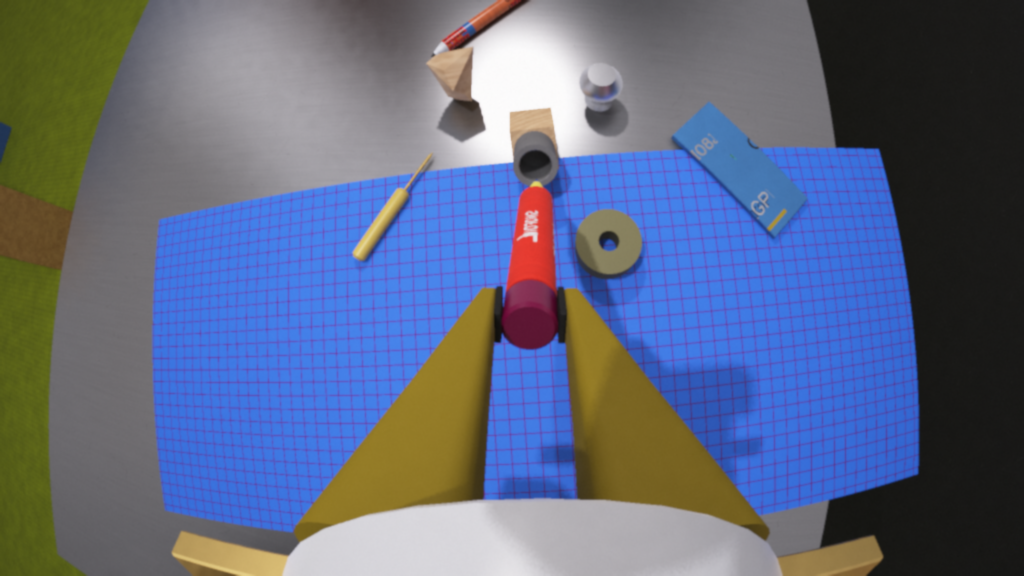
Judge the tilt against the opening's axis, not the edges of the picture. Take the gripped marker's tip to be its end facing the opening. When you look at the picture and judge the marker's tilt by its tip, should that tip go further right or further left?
The tip should go further left.
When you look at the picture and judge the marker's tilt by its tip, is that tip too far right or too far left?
The tip is too far right.
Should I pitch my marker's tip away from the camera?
No.
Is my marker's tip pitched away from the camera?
Yes.
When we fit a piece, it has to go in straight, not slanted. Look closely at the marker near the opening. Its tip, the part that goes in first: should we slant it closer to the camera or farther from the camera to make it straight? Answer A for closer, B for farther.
A
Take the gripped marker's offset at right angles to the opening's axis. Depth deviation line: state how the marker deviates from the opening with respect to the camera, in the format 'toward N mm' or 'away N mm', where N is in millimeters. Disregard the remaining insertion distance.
toward 5 mm
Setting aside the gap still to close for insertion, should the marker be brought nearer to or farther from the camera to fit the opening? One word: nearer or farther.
farther
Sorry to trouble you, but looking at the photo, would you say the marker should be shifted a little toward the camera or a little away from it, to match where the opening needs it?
away
